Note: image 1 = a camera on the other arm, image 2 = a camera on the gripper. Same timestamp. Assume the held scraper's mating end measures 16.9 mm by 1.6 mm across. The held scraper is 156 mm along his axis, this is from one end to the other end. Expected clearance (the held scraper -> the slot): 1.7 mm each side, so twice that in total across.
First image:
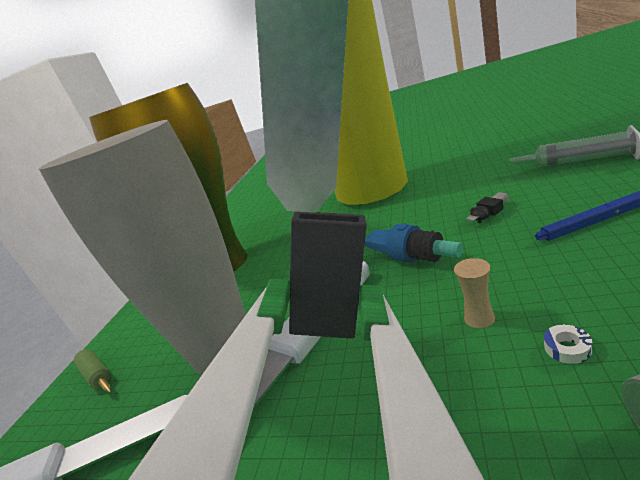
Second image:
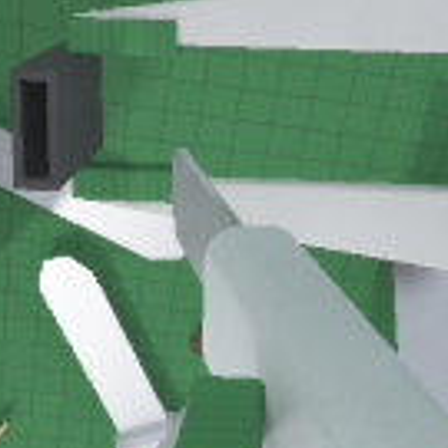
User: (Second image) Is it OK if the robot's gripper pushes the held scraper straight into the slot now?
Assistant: No. Tilt the held scraper's back end 16° left, pivoting on its leading end. Shift the held scraper 29.4 mm left and 7.8 mm up in the image. Then slide it straight in.
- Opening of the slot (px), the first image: x=329, y=217
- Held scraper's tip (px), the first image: x=301, y=210
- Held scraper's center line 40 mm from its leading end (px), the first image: x=301, y=42
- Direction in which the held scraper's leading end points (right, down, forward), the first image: [-0.03, 0.77, 0.64]
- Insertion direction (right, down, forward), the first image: [-0.05, 0.91, 0.41]
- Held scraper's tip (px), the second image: x=173, y=182
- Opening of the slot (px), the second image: x=34, y=130
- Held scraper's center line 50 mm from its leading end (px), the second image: x=220, y=254
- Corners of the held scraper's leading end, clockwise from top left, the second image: x=172, y=164, x=176, y=164, x=175, y=201, x=171, y=201
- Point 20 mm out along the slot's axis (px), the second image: x=9, y=150
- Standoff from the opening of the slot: 12.4 mm
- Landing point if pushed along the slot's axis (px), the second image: x=182, y=169
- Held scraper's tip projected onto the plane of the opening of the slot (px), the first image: x=300, y=254
